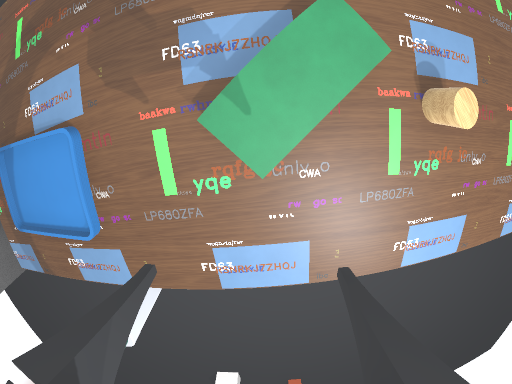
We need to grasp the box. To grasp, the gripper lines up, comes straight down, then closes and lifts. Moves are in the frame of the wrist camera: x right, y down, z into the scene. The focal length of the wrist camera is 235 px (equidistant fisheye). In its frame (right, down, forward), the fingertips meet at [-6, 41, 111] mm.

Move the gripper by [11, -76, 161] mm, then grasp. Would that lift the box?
No.
